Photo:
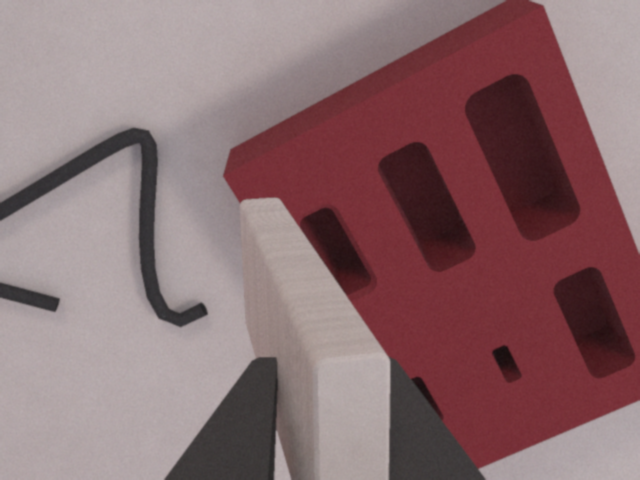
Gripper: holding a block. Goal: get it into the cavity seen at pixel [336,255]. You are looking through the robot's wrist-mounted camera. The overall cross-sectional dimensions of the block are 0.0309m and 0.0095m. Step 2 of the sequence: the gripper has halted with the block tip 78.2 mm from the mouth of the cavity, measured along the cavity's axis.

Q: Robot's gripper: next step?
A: Swing the block's rear end 11° left and 7° farther from the camera, pivoting on its tip. Roll it 28° counterclockwise, as seen from its rear end. Move the block 20 mm right and 35 mm farther from the camera. Then push it straight in.
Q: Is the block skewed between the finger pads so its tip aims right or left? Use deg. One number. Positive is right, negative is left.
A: -12
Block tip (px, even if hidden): (263, 263)
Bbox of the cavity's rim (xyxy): [300, 210, 370, 297]
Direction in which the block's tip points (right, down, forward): [-0.21, -0.29, 0.93]
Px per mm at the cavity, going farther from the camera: 2.6
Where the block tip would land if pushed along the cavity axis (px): (272, 160)
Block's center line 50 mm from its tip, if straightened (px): (250, 396)
